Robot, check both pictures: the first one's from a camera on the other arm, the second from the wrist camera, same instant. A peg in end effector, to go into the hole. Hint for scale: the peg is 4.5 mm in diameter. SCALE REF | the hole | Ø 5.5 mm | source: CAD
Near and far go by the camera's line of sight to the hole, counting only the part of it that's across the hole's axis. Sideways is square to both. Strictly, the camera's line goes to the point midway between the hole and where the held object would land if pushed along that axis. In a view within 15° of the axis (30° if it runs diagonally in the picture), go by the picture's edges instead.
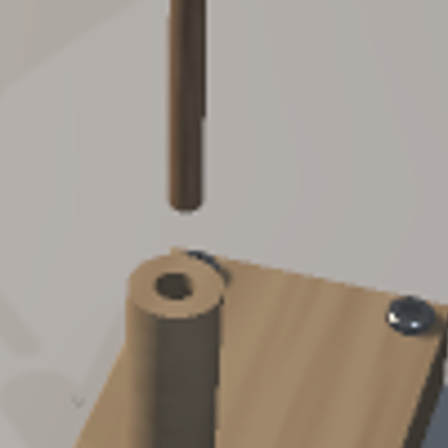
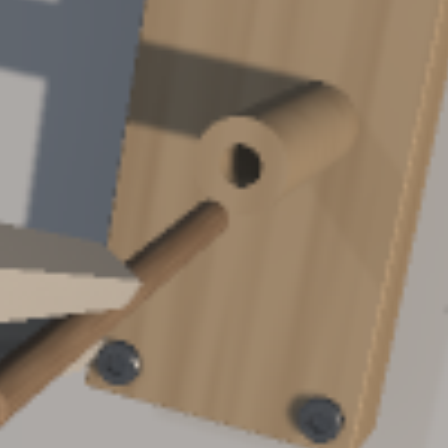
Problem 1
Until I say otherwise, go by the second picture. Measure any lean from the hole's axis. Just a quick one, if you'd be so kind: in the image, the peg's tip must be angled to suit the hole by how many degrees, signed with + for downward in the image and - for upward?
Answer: +3°
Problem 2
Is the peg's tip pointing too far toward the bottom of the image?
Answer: No
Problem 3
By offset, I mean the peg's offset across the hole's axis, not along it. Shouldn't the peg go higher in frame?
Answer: Yes
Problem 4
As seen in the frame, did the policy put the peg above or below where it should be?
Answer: Below
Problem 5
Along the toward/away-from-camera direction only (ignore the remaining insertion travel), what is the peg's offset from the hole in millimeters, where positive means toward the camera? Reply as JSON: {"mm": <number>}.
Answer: {"mm": -2.9}
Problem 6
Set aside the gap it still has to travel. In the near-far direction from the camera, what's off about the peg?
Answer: It's too far from the camera.
